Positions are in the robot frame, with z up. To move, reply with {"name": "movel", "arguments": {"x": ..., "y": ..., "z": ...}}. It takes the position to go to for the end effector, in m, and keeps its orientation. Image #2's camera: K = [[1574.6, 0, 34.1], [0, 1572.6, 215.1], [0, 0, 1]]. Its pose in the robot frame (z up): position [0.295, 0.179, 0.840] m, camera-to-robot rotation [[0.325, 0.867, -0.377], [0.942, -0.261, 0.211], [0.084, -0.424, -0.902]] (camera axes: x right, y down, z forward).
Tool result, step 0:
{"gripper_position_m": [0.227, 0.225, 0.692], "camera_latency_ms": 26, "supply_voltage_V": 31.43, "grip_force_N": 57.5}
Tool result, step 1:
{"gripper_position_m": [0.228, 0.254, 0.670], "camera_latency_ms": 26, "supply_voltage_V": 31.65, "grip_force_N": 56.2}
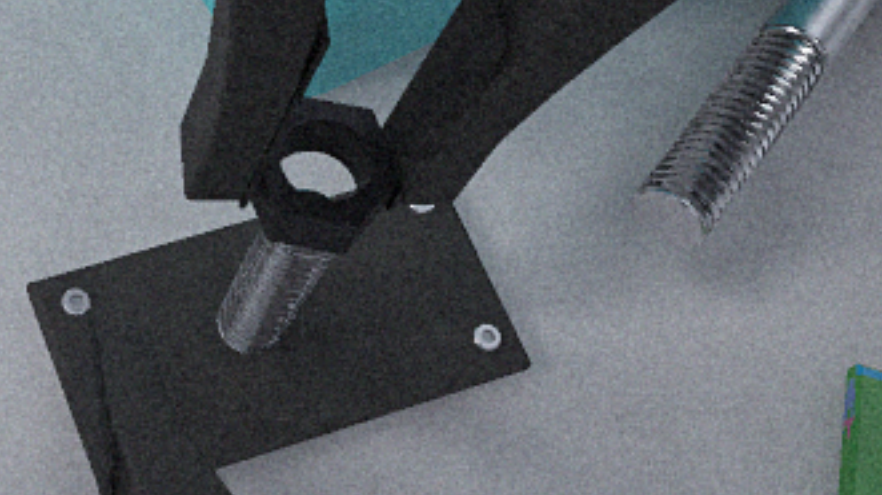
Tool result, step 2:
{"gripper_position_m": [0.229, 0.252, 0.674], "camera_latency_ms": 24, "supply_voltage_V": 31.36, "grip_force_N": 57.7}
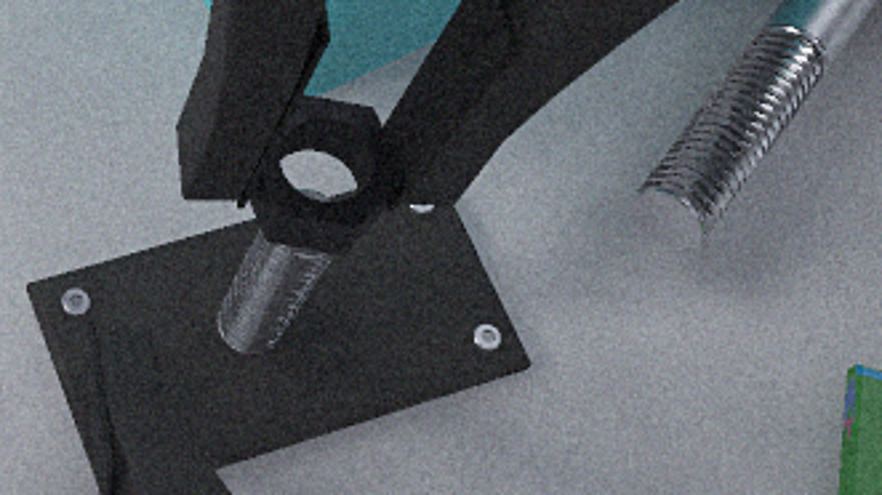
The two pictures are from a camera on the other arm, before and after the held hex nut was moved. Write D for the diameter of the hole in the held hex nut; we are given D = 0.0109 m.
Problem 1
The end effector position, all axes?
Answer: [0.229, 0.252, 0.674]
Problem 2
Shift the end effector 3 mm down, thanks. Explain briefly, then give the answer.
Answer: Now at [0.229, 0.252, 0.674]
Move by [0.000, 0.000, -0.003]
x: 0.229 + 0.000 = 0.229
y: 0.252 + 0.000 = 0.252
z: 0.674 - 0.003 = 0.671
So: {"name": "movel", "arguments": {"x": 0.229, "y": 0.252, "z": 0.671}}
